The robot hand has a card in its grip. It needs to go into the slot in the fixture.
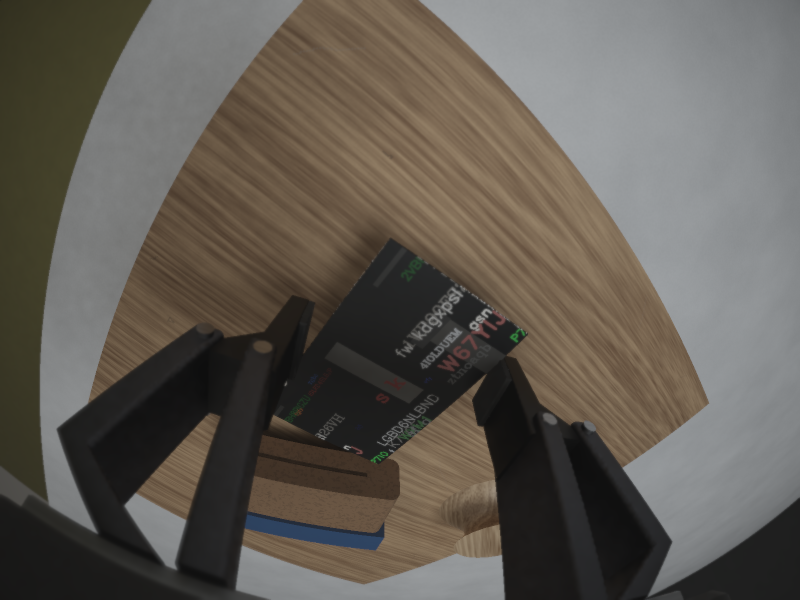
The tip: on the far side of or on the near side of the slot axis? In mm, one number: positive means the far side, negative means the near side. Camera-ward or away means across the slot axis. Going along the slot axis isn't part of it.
-0.7
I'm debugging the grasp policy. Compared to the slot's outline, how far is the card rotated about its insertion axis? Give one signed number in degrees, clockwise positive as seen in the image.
3°
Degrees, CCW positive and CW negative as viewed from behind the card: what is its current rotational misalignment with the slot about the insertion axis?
-3°
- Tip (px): [323, 439]
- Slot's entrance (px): [307, 464]
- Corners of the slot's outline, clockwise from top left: [248, 449], [367, 472], [366, 476], [247, 453]
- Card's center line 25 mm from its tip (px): [355, 407]
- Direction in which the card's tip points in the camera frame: [-0.59, 0.69, 0.42]
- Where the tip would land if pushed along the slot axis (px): [317, 468]
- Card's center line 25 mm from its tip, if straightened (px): [332, 398]
